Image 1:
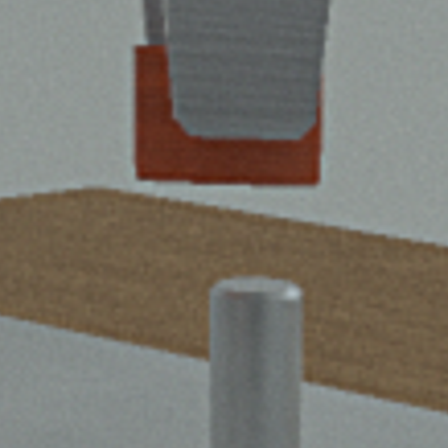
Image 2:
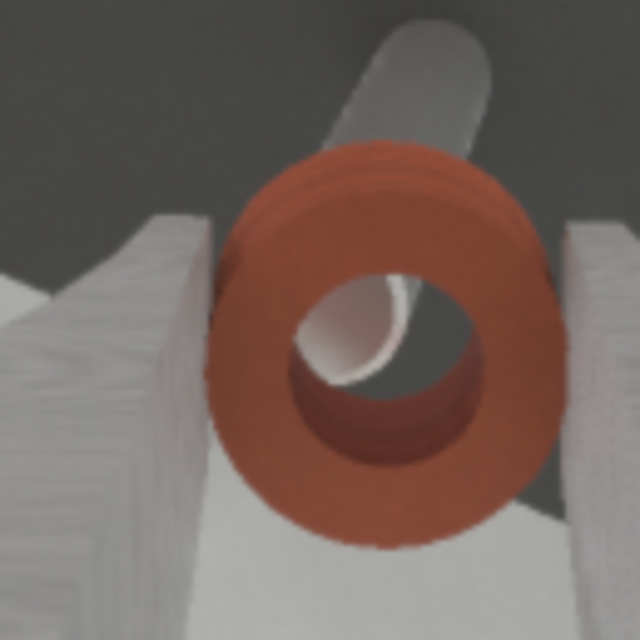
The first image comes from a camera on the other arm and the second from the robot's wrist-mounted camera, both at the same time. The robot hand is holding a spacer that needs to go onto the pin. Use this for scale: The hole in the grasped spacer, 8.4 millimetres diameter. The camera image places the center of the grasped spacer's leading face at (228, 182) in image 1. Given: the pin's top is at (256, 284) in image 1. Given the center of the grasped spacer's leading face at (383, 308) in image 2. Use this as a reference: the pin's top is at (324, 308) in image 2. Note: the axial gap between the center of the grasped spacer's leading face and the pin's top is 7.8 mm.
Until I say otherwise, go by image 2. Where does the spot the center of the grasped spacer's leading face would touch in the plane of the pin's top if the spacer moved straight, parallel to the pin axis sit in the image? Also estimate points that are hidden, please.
(398, 270)
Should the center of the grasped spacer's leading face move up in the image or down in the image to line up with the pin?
Down
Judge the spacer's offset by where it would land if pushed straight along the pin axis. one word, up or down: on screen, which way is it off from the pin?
up
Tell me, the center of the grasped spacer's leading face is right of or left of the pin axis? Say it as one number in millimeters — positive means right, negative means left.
+4
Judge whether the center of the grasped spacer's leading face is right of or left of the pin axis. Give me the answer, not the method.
Right
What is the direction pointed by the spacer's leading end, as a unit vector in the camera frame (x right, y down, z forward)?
[-0.01, -0.15, 0.99]
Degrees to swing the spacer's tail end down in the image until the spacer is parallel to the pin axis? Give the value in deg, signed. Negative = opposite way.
-1
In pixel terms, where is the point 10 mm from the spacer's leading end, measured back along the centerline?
(387, 368)
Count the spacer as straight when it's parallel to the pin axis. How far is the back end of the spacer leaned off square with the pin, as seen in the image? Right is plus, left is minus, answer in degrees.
6°
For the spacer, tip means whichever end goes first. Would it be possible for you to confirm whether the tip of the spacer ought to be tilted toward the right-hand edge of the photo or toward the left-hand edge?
It ought to be tilted toward the right-hand edge.
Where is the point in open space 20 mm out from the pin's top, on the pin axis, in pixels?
(272, 420)
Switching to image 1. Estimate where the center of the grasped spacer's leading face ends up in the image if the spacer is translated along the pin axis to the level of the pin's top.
(228, 277)
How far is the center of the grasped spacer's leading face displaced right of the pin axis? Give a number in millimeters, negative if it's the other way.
-2
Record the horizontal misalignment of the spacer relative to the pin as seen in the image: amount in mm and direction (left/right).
2 mm left
